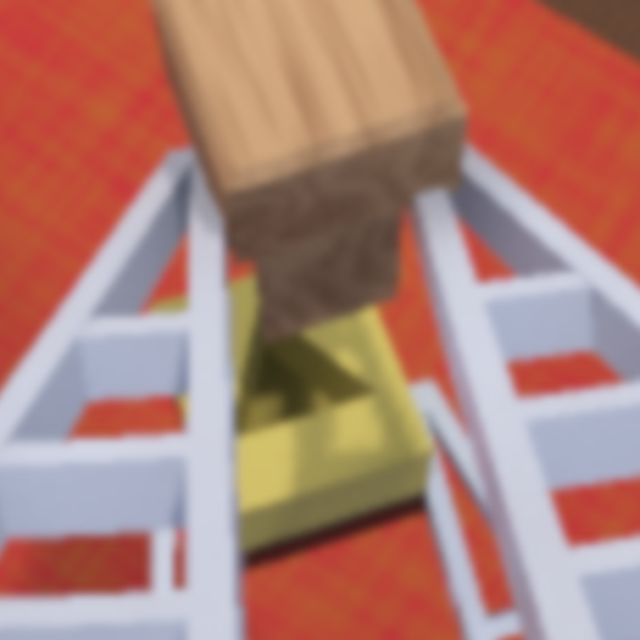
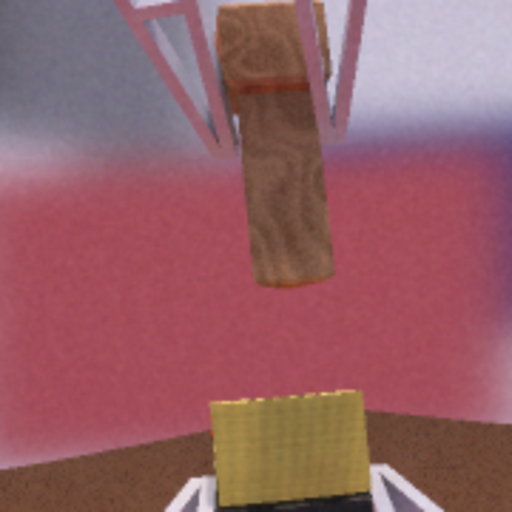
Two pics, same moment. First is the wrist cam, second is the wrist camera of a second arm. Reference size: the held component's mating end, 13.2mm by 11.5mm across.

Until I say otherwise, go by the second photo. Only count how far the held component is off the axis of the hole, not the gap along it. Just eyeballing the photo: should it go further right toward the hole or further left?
It should go further left.
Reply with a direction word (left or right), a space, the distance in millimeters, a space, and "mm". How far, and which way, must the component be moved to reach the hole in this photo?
left 4 mm
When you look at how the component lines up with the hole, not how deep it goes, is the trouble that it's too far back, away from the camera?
Yes
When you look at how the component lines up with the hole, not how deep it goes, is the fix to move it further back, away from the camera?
No
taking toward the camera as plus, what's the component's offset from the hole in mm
-1 mm
